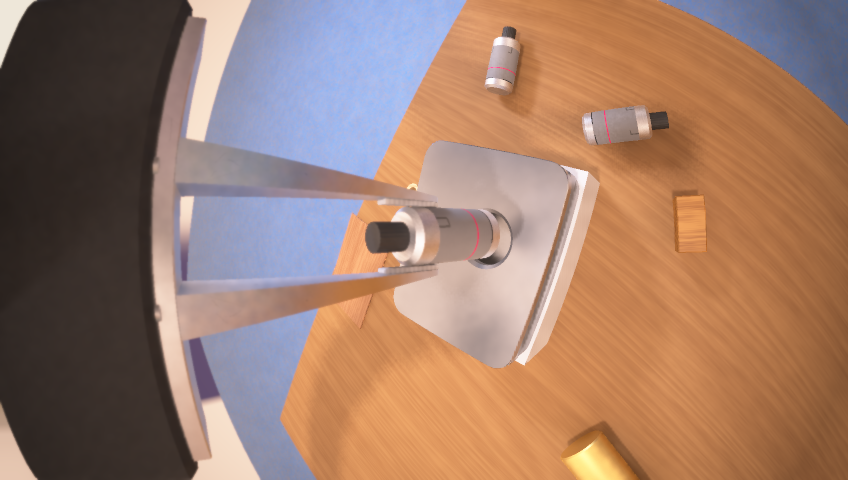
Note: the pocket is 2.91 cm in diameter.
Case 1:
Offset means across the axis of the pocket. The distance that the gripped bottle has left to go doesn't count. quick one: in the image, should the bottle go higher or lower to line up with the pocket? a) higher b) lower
b
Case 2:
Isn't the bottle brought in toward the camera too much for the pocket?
Yes
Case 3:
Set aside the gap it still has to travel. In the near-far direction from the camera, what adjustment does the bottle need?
Move it farther from the camera.
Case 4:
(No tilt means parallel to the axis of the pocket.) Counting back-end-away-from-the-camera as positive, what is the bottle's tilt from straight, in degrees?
12 degrees
